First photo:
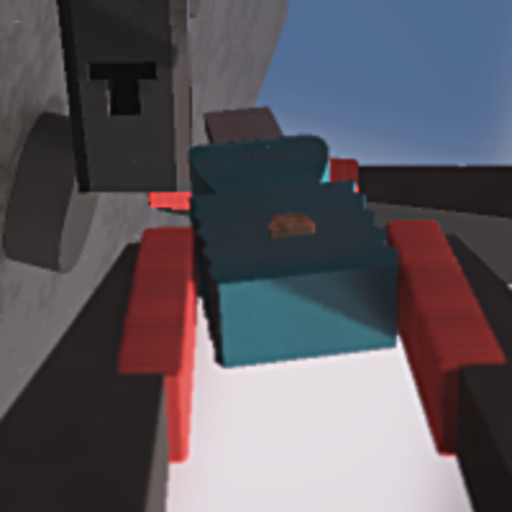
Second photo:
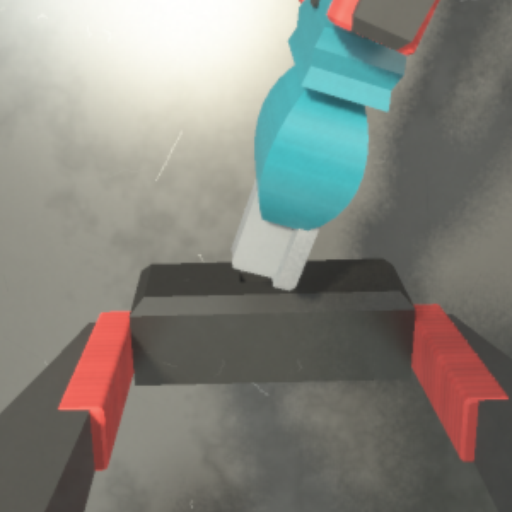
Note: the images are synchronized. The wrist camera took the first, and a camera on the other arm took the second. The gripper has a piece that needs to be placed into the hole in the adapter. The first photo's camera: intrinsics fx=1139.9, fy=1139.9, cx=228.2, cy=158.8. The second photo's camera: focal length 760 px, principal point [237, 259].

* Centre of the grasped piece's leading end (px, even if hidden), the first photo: [236, 137]
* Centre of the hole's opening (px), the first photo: [122, 90]
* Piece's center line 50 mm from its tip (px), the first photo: [303, 300]
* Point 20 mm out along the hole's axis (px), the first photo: [114, 176]
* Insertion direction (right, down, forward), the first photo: [-0.01, -0.66, 0.75]
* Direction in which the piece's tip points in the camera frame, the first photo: [-0.14, -0.38, 0.91]
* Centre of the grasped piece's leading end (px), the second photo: [260, 268]
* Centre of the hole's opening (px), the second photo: [268, 275]
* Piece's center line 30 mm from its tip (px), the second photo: [329, 86]
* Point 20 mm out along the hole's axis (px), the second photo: [268, 167]
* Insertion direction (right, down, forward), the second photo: [0.02, 0.92, 0.38]
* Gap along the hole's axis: 9.0 mm
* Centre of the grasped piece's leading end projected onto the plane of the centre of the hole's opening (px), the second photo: [260, 320]
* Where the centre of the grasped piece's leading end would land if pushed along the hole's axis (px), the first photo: [235, 100]

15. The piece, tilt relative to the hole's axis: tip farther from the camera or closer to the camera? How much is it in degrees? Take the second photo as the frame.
Farther, 7°

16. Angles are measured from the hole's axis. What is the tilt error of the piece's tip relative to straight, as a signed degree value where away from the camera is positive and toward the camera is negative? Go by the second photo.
+7°

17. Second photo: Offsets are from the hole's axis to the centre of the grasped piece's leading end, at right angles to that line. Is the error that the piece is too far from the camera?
No

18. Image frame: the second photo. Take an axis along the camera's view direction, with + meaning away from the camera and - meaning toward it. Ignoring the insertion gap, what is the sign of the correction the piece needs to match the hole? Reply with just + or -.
+

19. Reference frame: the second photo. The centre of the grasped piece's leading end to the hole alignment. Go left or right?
Right

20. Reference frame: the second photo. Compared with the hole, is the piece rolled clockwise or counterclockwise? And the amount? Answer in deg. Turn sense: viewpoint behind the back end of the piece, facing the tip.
Counterclockwise, 2°

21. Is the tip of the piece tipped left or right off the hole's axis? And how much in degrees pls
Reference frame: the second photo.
Left, 19°
